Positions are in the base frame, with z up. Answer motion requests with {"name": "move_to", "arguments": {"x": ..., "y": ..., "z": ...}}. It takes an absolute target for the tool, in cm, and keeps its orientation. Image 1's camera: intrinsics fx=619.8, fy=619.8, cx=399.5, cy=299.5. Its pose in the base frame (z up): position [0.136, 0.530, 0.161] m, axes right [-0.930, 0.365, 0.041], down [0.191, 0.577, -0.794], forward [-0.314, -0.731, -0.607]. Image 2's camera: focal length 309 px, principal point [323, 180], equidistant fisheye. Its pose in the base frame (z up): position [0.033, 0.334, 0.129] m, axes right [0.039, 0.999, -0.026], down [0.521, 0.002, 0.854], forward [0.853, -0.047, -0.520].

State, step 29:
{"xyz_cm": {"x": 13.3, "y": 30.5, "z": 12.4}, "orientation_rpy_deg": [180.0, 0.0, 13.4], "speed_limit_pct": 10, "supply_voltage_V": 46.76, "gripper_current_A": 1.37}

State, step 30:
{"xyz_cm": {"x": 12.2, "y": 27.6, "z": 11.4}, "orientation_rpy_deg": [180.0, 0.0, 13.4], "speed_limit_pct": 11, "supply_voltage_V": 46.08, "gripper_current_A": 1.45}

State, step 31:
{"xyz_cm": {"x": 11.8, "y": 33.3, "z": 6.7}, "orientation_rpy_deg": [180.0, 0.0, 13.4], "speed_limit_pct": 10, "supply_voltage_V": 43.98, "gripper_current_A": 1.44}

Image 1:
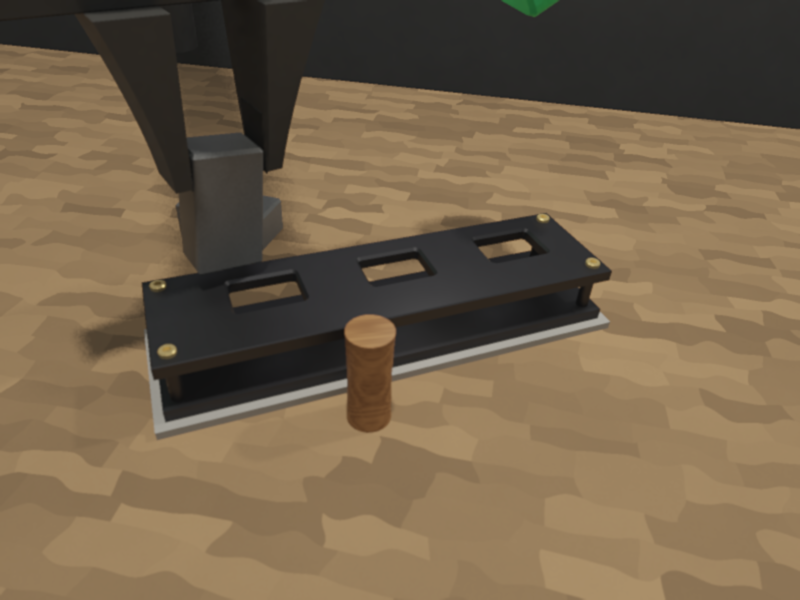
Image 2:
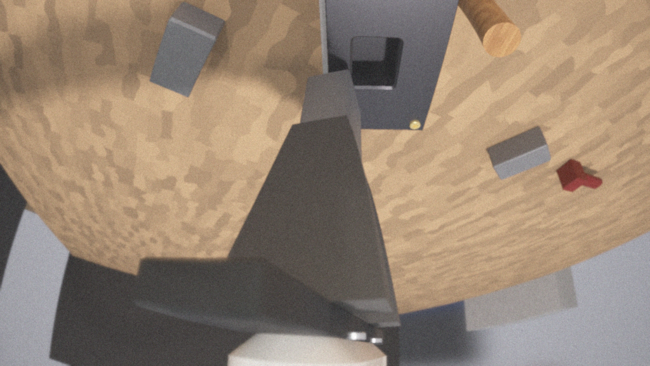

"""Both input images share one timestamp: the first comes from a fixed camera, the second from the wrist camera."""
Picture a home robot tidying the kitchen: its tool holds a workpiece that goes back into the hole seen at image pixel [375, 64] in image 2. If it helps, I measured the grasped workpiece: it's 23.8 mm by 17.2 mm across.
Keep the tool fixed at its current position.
{"name": "move_to", "arguments": {"x": 11.8, "y": 33.3, "z": 6.7}}

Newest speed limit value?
10%

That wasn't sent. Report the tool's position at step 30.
{"x": 12.2, "y": 27.6, "z": 11.4}

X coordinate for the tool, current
11.8

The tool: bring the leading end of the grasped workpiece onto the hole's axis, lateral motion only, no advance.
{"name": "move_to", "arguments": {"x": 10.6, "y": 34.9, "z": 6.7}}
